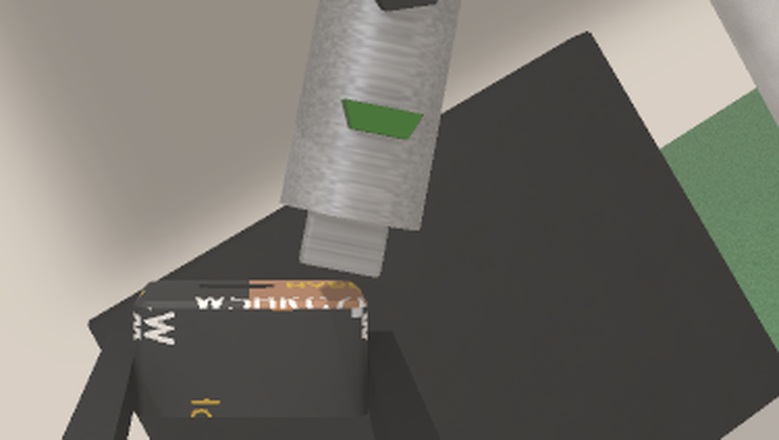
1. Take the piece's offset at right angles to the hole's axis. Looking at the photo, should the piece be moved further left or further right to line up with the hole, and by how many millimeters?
Further left, 14 mm
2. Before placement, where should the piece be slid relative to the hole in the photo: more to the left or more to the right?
It should be slid more to the left.
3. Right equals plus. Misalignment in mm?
14 mm
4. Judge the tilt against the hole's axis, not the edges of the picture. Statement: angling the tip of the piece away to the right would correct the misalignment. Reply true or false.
true
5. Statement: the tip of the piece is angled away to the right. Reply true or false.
false
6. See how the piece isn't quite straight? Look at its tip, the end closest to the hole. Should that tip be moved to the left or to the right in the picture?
Right
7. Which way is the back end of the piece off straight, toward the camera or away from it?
Away from the camera, by 4°.
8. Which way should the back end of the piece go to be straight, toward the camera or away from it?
Toward the camera, by 4°.
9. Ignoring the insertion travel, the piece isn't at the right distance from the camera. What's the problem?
It's too close to the camera.
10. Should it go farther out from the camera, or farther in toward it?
Farther out from the camera, 30 mm.
